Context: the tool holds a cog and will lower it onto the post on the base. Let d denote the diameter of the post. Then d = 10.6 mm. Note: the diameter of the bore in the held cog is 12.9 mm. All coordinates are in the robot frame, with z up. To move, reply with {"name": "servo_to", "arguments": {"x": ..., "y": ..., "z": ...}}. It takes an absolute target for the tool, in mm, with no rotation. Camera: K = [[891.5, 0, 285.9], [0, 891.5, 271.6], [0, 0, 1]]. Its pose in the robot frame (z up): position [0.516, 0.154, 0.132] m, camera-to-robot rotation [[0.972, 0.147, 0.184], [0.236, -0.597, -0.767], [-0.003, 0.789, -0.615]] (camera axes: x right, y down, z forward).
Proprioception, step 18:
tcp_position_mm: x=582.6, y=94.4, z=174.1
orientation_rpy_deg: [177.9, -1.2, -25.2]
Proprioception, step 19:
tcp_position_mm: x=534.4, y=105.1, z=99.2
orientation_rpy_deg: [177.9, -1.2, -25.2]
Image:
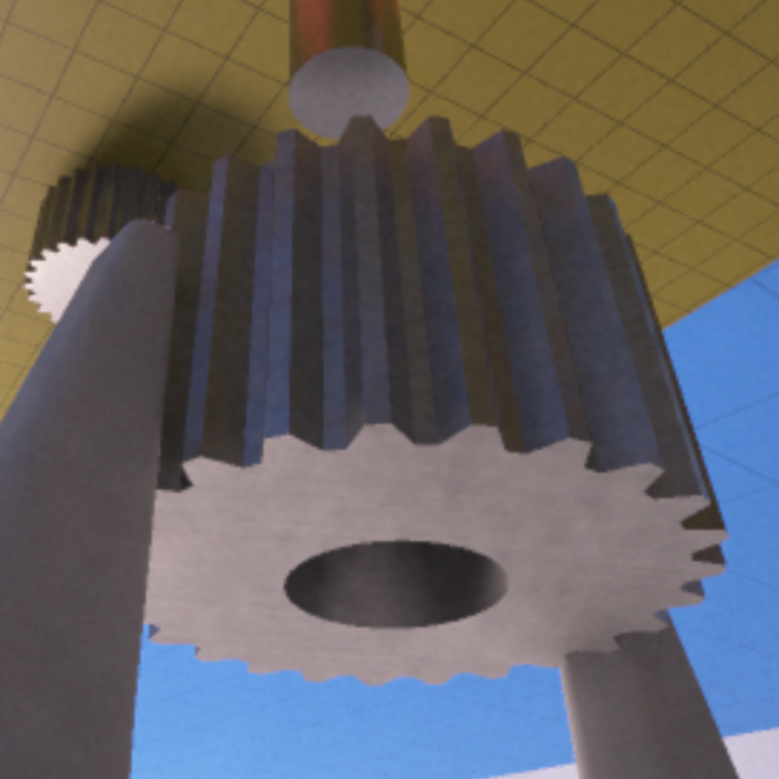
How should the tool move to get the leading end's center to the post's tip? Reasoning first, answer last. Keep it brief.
Now at x=534.4, y=105.1, z=99.2
Move by x=-1.4, y=0.3, z=-22.5
x: 534.4 - 1.4 = 533.0
y: 105.1 + 0.3 = 105.4
z: 99.2 - 22.5 = 76.7
=> {"name": "servo_to", "arguments": {"x": 533.0, "y": 105.4, "z": 76.7}}
